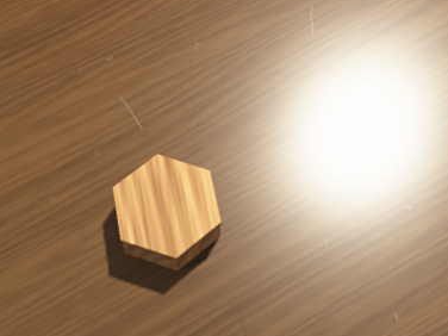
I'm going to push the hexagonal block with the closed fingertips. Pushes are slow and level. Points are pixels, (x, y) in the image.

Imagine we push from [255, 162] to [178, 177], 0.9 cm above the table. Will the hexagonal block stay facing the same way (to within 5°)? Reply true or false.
false

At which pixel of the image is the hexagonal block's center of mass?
[167, 212]

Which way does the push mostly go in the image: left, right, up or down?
left
